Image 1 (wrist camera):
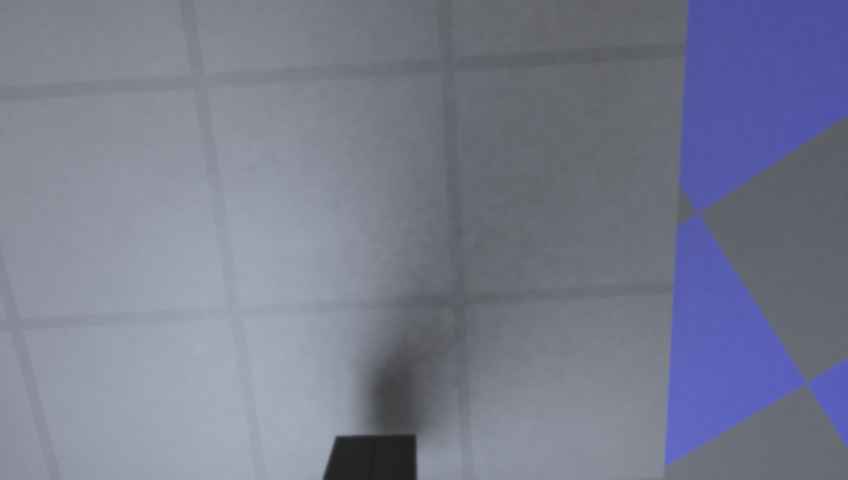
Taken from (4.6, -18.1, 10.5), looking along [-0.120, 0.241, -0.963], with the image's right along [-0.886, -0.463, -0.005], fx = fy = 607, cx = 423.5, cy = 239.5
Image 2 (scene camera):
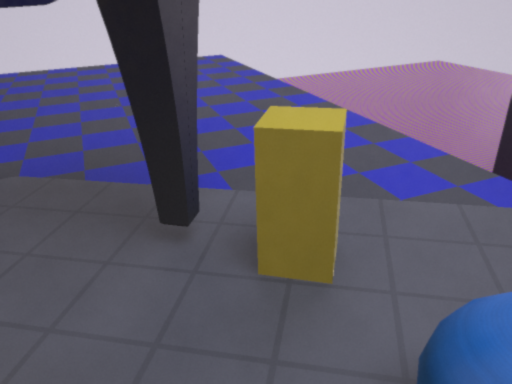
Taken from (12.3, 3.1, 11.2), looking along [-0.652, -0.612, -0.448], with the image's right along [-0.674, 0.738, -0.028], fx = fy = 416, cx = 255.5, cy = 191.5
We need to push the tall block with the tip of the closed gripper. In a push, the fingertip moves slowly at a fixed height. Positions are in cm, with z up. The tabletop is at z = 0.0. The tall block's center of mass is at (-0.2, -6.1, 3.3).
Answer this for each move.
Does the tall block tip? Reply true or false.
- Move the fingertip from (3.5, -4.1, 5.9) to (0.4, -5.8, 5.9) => true
